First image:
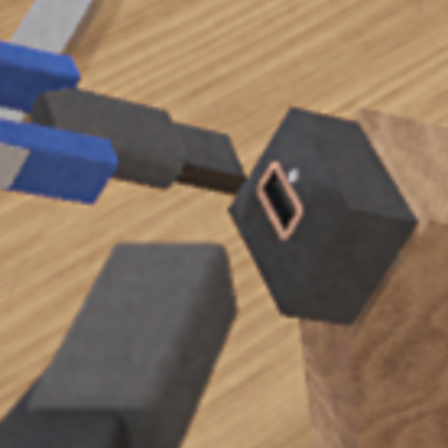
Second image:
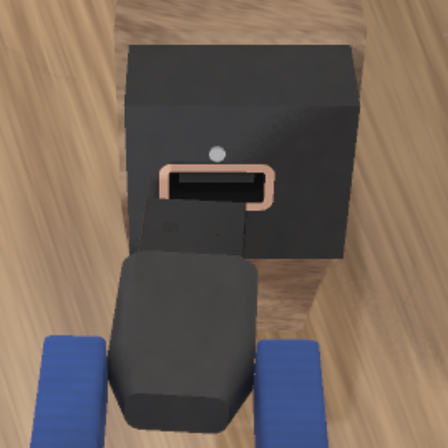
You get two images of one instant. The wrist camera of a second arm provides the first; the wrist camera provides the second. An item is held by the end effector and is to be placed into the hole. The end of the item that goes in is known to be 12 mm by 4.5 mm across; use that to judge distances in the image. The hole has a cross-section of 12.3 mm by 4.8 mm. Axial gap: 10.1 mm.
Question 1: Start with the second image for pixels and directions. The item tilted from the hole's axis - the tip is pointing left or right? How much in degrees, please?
Right, 3.2°
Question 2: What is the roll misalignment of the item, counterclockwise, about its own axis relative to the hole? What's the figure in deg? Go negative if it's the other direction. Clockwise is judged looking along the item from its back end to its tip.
-0.8
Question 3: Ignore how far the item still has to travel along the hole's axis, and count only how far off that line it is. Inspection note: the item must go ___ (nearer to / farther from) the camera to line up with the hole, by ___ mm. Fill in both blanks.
Farther from, 3 mm
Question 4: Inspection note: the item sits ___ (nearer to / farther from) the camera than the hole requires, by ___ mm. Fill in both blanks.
Nearer to, 3 mm
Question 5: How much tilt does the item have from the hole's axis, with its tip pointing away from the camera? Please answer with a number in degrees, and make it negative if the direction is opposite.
-0.1
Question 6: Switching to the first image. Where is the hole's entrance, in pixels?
[279, 200]
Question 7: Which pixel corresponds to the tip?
[232, 165]
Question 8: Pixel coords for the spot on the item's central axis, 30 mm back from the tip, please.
[63, 126]
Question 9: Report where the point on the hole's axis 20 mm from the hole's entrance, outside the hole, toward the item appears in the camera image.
[175, 180]
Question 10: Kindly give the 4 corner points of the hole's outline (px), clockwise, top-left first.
[274, 167], [298, 211], [285, 233], [261, 188]
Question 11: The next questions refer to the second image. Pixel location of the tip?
[196, 214]
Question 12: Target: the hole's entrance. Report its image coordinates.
[216, 187]
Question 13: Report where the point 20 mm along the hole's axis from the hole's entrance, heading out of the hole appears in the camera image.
[217, 288]
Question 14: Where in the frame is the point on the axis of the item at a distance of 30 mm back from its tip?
[178, 389]
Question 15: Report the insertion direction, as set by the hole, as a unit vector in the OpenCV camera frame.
[0.02, -0.71, 0.70]
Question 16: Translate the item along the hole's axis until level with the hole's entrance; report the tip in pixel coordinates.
[196, 165]
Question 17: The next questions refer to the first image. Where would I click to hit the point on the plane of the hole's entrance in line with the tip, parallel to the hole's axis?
[283, 175]
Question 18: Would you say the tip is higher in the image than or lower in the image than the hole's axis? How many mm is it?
Higher, 4 mm
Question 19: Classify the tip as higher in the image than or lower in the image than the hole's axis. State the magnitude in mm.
Higher, 4 mm
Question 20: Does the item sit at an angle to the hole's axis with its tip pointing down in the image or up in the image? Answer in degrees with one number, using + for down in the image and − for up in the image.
1.6
